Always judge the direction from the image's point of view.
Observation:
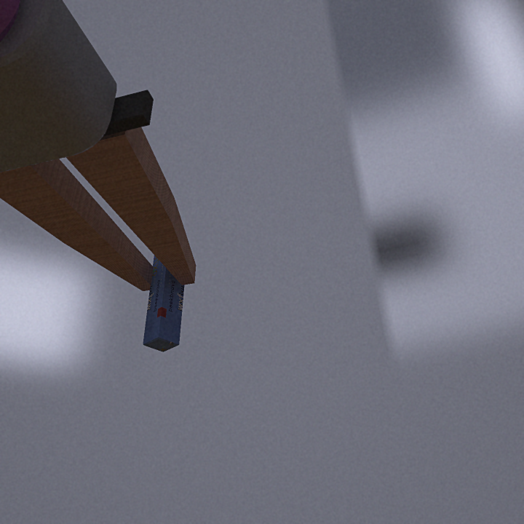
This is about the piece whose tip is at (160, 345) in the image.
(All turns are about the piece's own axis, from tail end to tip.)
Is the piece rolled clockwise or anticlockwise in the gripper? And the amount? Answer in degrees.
27° anticlockwise
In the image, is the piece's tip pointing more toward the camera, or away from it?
toward
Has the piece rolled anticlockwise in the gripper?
yes
